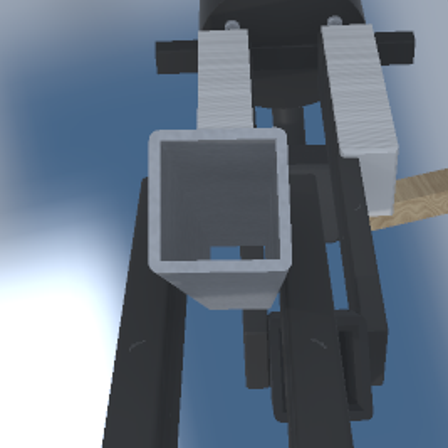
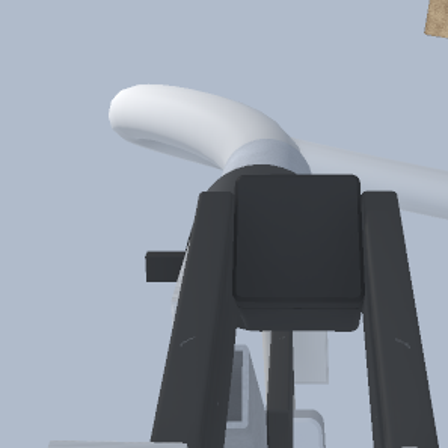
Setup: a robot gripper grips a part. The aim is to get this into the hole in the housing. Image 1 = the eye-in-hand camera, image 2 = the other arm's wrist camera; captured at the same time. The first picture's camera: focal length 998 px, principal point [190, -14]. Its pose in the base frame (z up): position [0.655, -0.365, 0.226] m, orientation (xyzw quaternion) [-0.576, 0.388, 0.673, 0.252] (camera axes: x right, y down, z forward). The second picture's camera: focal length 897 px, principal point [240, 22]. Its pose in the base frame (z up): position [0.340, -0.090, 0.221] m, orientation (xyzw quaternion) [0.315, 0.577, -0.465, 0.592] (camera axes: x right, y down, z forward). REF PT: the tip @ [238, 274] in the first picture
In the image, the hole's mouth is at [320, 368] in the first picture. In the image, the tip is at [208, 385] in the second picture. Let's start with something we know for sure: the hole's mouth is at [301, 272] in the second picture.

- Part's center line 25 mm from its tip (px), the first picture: [236, 267]
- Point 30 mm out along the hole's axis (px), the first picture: [331, 385]
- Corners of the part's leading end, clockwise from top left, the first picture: [205, 241], [270, 240], [272, 308], [206, 309]
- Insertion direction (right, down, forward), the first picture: [0.05, 0.26, 0.97]
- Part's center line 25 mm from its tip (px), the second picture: [221, 410]
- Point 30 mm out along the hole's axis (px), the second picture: [303, 304]
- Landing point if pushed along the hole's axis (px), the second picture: [207, 384]
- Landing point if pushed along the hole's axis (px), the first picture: [238, 274]
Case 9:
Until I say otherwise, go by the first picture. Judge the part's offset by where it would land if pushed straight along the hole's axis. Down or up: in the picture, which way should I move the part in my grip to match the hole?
down
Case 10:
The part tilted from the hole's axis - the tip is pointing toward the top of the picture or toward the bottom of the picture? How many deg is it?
5° down
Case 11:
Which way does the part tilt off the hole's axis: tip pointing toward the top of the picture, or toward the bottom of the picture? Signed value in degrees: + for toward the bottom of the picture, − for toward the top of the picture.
5
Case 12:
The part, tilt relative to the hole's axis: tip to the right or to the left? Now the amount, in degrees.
0°
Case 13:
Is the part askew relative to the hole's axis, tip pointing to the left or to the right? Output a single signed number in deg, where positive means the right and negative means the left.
0
